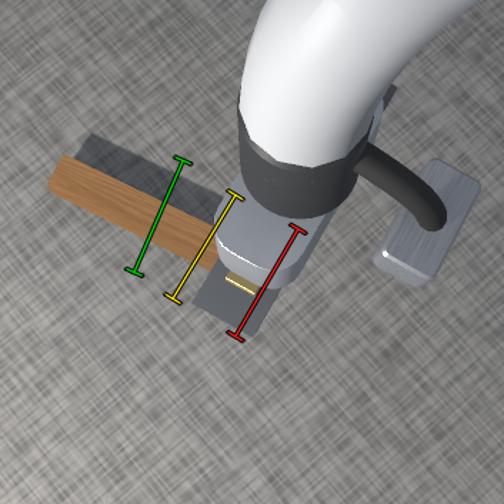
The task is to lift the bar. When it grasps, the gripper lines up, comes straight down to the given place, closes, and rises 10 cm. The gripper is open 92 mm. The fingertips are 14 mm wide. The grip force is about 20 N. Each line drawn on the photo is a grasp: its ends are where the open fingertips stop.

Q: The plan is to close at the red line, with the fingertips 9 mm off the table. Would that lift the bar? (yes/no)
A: no
